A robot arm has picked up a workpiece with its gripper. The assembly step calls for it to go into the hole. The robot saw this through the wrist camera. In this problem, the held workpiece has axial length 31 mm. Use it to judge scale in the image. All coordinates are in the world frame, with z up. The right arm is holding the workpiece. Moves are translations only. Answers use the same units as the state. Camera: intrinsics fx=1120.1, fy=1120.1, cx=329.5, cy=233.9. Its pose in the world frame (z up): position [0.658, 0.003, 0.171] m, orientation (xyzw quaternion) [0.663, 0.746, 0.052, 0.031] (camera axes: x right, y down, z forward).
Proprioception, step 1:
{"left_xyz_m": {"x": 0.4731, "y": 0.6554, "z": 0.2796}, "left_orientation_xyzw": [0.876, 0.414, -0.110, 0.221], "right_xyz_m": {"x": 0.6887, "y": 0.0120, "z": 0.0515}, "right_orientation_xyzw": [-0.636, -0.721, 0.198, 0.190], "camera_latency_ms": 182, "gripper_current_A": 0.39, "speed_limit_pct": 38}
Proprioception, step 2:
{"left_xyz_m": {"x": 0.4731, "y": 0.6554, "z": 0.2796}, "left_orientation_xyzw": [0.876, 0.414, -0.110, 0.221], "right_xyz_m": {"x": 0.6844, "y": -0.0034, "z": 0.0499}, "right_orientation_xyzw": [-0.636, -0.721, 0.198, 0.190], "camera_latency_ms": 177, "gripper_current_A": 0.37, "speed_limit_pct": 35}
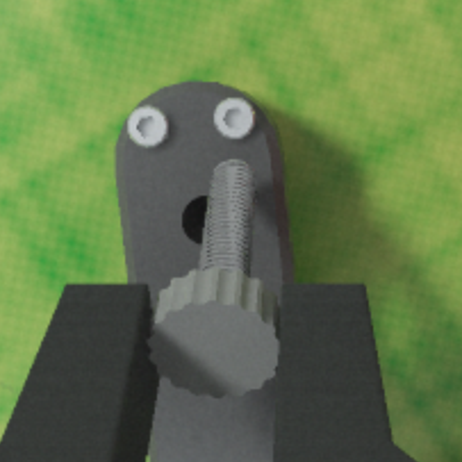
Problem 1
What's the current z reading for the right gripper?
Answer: 0.0499
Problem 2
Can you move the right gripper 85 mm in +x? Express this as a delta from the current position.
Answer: {"x": 0.0850, "y": 0.0000, "z": 0.0000}
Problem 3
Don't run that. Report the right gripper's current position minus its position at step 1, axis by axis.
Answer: {"x": -0.0043, "y": -0.0154, "z": -0.0016}
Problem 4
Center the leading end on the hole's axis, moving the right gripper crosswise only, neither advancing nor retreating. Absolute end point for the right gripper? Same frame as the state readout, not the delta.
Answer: {"x": 0.6911, "y": -0.0068, "z": 0.0499}
